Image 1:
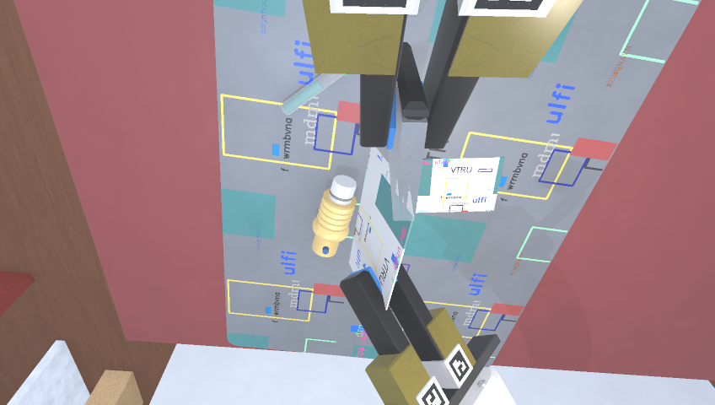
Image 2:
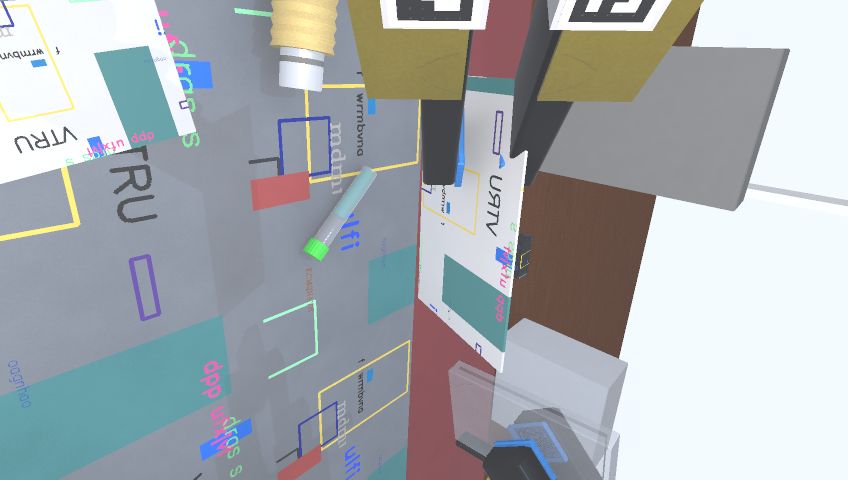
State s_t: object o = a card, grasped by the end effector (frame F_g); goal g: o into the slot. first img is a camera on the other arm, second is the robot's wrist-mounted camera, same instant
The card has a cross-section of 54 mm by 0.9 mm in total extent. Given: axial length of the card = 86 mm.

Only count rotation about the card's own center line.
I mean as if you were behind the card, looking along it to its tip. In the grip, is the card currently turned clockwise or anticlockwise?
Anticlockwise
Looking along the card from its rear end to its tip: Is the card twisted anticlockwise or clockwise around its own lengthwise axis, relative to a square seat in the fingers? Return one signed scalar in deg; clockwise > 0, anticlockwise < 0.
-30
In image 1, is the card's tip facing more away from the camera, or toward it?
Toward
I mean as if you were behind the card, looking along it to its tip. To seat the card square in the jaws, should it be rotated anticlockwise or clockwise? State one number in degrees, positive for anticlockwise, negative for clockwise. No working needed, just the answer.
-30
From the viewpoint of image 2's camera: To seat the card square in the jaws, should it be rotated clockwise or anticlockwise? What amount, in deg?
30° clockwise
